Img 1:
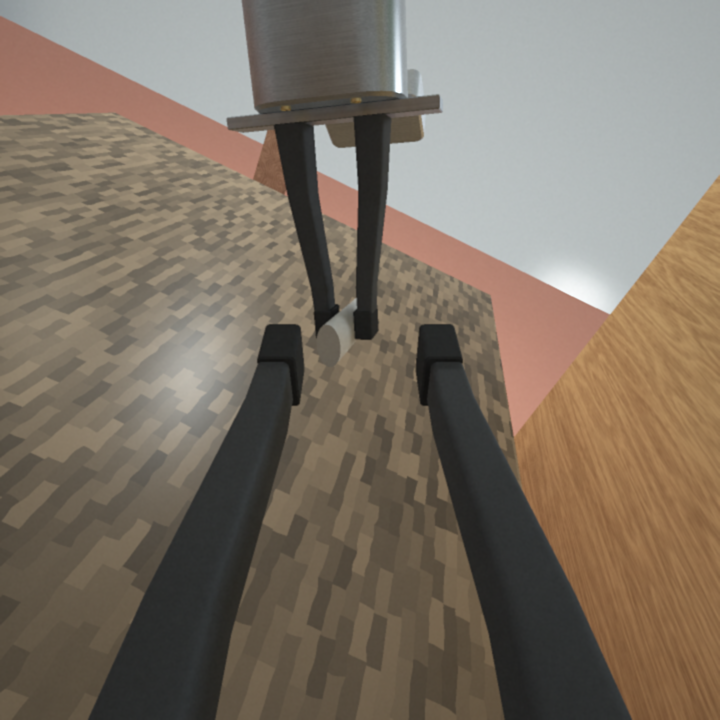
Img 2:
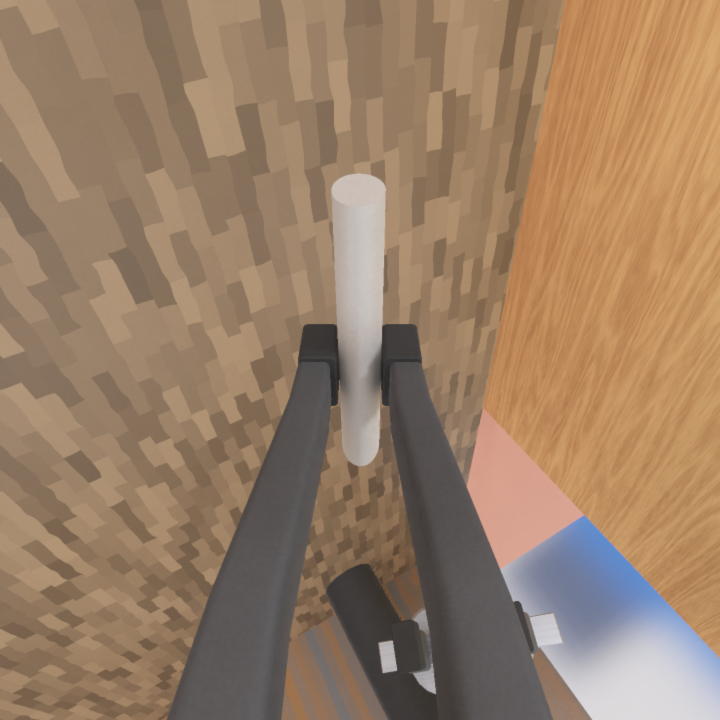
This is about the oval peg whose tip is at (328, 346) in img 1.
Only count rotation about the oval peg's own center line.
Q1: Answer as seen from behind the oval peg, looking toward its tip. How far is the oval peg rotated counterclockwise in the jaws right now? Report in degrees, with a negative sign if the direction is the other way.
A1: 0
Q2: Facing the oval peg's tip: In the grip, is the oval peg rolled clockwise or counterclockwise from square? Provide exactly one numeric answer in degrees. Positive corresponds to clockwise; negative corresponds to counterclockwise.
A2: 0
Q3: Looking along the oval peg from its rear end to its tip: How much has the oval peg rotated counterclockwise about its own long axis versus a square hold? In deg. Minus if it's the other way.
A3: 0
